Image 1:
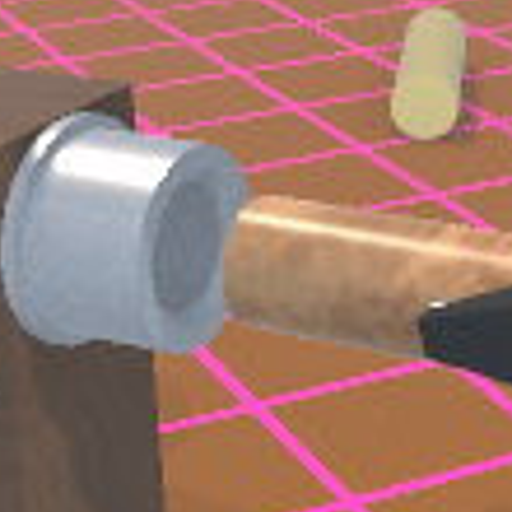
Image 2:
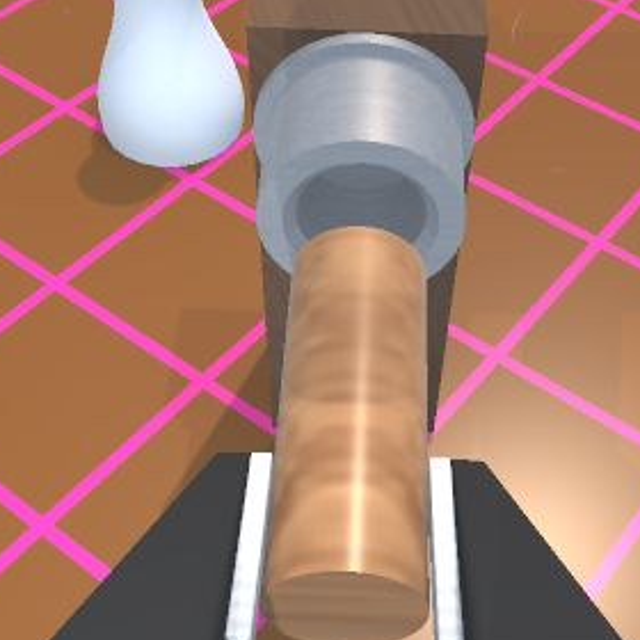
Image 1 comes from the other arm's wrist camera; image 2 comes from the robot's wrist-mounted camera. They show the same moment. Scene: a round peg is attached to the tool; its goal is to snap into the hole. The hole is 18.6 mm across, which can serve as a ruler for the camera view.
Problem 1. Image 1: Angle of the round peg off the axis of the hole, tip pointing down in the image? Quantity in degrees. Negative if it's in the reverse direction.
0
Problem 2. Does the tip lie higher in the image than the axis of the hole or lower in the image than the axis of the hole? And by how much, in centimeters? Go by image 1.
lower, 0.01 cm
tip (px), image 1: x=258, y=260
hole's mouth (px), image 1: x=196, y=249
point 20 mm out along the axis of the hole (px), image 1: x=322, y=271
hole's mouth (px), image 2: x=360, y=223
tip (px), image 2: x=358, y=275
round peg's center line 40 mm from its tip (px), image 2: x=348, y=533
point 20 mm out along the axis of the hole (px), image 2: x=357, y=331
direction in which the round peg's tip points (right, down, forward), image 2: [0.03, -0.79, 0.61]
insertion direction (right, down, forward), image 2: [0.02, -0.79, 0.61]
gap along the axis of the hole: 0.99 cm
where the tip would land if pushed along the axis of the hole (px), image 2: x=360, y=224
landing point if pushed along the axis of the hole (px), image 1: x=196, y=249
